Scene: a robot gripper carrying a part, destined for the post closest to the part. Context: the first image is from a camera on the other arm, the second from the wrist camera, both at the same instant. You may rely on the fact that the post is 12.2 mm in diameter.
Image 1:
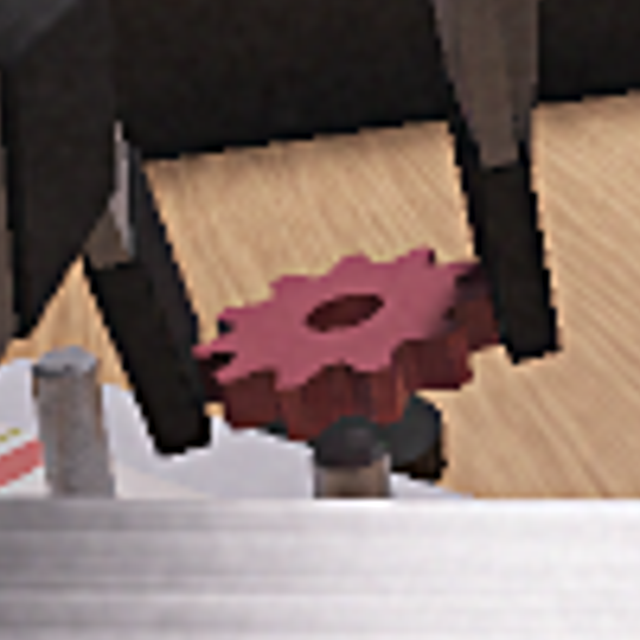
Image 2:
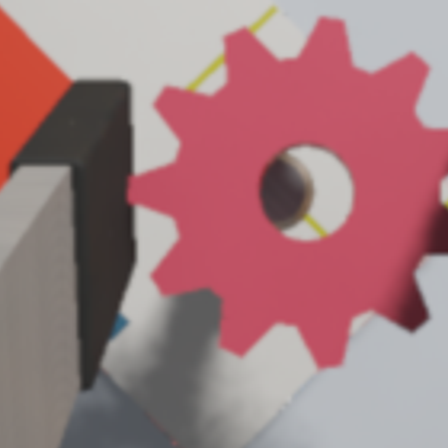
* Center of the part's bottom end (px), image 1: (356, 360)
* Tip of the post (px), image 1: (348, 443)
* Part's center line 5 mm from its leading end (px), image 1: (348, 331)
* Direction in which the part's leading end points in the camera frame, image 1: [0.22, 0.94, 0.25]
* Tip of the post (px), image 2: (274, 190)
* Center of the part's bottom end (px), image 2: (305, 193)
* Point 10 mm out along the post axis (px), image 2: (283, 185)
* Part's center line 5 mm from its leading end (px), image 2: (306, 192)
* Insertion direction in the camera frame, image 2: [-0.14, 0.09, 0.99]
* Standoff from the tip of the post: 14.1 mm
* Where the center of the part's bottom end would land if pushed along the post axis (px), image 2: (291, 199)
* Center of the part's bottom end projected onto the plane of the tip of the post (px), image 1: (364, 445)
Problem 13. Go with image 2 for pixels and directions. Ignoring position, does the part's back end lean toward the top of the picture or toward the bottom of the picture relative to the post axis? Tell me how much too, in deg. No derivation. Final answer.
Down, 1°
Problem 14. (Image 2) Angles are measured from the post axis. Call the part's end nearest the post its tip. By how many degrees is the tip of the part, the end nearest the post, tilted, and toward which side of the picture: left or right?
8° to the right
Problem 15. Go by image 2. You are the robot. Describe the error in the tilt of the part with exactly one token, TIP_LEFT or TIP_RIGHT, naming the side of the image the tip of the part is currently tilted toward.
TIP_RIGHT
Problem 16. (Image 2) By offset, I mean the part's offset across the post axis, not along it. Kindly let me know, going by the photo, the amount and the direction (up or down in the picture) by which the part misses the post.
Down, 1.3 mm
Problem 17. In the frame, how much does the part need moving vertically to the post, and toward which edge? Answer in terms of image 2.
1.3 mm, toward the top edge
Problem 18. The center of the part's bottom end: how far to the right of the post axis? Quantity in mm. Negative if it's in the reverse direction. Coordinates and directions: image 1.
2.5
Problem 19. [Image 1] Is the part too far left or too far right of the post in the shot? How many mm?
Right, 2.5 mm
